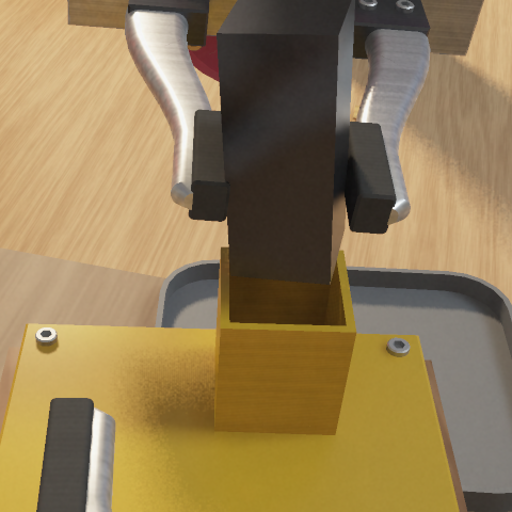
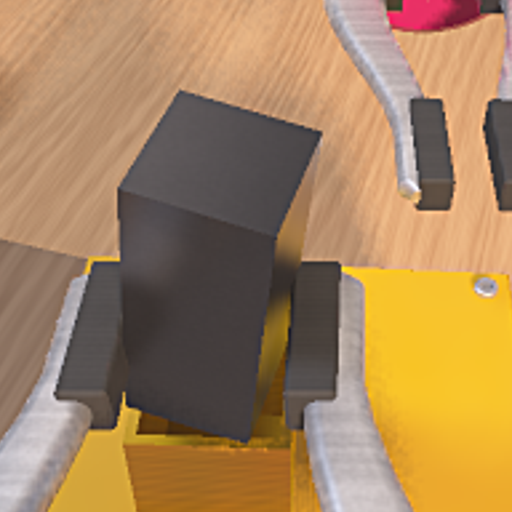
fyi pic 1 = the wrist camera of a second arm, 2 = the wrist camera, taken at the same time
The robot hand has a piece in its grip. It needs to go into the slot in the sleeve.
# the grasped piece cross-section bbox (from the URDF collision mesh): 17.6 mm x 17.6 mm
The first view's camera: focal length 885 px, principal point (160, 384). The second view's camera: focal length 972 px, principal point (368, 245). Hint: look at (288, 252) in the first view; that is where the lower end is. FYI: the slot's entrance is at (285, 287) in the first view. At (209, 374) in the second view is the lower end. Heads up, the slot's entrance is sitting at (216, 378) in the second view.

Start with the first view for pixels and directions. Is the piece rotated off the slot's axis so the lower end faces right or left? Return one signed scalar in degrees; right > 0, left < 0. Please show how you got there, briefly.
Lower end at (288, 252)
30 mm back along its center line: (288, 94)
If it were straight, that would be at (307, 98)
The difference has a component of 20.0 px left
At about 6.36 px/mm, that's 20.0 / 6.36 = 3.1 mm
Its back end leans asin(3.1 / 30) = 6° that way, so its lower end points right
So: 6

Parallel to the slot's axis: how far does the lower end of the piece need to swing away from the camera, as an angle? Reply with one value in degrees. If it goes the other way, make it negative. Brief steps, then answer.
Lower end at (288, 252)
30 mm back along its center line: (288, 94)
If it were straight, that would be at (307, 98)
The difference has a component of 3.8 px away from the camera
At about 3.05 px/mm, that's 3.8 / 3.05 = 1.2 mm
Its back end leans asin(1.2 / 30) = 2° that way, so its lower end points toward the camera
So: 2

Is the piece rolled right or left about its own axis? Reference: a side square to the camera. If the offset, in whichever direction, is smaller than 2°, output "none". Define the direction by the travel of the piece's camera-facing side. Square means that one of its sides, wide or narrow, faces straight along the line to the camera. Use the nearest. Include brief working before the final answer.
Across its lower end, its midline runs from (241, 248) to (337, 256)
Square to the camera, that would run from (240, 253) to (338, 251)
So it's rolled about 11° left
So: left

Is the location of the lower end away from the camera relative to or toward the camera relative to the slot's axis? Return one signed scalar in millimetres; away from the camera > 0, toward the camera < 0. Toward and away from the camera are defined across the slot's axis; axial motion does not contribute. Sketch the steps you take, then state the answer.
The first view: lower end at (288, 252), slot at (285, 287)
The second view: lower end at (209, 374), slot at (216, 378)
Let g be the gap along the axis, d the offset away from the first view's camera, and s the offset to the right in the first view
s ≈ -0.1 mm
In the first view it looks 6.4 mm out along the axis: 0.78 g + 0.63 d = 6.4
In the second view it looks 0.6 mm out along the axis: 0.6 g - 0.76 d + 0.24 s = 0.6
Solving: g = 5.4 mm, d = 3.5 mm
So: 3.5

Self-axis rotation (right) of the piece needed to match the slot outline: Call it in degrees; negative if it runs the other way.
14

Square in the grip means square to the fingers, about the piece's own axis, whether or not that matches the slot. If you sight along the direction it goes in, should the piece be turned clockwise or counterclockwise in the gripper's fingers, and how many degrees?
Counterclockwise, 14 degrees

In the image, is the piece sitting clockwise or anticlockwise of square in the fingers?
clockwise
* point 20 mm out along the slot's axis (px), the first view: (296, 194)
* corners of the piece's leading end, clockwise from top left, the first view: (251, 222), (344, 229), (330, 285), (230, 276)
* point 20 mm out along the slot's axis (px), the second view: (209, 289)
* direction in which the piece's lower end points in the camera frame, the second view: [-0.16, 0.65, 0.74]
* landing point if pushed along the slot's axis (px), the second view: (211, 397)
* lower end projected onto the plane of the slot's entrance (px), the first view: (286, 275)
